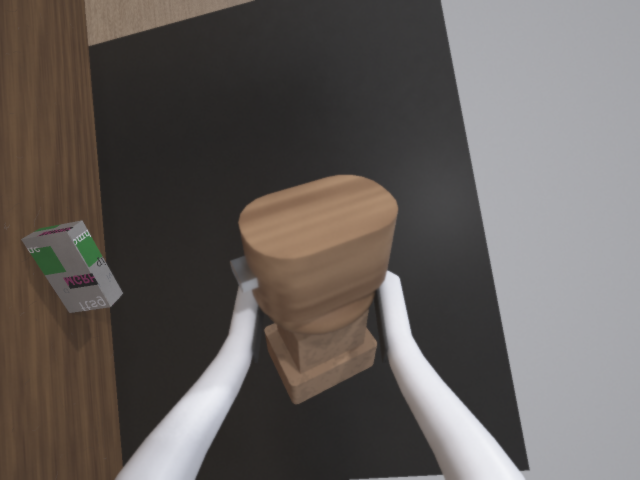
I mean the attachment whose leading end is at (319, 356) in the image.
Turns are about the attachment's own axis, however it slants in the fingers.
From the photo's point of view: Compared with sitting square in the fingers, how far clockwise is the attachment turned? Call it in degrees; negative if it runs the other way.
-28
